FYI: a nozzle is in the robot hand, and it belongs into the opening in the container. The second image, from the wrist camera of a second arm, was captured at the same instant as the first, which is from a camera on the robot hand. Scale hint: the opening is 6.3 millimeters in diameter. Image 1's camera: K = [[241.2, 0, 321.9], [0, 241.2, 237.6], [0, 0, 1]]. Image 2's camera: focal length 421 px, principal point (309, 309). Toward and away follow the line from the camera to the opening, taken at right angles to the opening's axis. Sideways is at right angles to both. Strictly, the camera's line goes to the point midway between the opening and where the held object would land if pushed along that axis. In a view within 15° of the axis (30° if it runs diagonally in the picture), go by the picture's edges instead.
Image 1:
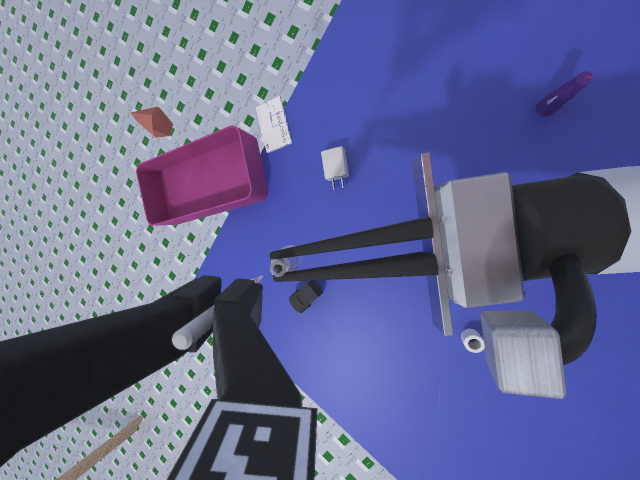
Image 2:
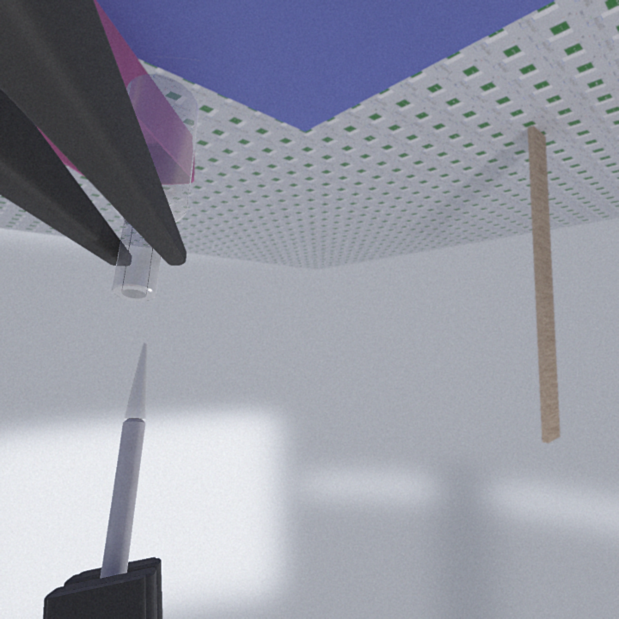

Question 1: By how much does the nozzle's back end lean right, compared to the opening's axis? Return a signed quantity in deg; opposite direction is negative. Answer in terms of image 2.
0

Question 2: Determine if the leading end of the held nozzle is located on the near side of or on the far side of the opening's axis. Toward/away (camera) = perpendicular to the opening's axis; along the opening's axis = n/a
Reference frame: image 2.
Far side

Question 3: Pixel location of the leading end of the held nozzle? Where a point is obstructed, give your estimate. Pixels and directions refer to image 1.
(262, 276)

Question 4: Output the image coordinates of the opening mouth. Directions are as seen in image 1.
(277, 268)

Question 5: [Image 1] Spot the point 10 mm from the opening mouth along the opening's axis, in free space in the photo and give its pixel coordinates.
(274, 271)

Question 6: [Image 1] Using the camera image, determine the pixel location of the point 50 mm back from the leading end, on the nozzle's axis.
(232, 299)

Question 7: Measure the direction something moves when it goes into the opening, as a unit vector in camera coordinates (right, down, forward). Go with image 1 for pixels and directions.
[0.00, -0.04, 1.00]

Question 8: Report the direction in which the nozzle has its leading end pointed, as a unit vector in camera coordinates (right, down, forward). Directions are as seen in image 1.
[0.00, -0.04, 1.00]

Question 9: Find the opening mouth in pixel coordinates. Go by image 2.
(134, 294)

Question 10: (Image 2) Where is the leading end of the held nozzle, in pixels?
(145, 343)

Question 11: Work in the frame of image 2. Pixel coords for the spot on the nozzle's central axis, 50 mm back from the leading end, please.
(116, 551)

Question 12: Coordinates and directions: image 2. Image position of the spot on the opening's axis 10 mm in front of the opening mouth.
(128, 329)

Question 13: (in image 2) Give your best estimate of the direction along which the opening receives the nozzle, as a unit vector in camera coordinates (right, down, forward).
[-0.02, -0.93, 0.37]

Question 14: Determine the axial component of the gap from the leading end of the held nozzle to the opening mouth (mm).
11.3 mm

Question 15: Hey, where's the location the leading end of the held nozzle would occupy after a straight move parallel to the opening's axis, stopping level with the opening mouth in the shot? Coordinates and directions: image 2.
(150, 305)

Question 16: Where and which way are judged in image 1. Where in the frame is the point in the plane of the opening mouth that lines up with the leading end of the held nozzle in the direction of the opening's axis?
(266, 272)

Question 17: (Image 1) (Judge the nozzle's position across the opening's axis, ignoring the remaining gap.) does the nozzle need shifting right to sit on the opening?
yes

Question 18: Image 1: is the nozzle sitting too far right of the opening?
no

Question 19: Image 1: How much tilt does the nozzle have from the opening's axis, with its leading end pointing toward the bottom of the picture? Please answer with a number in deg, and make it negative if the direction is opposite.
0
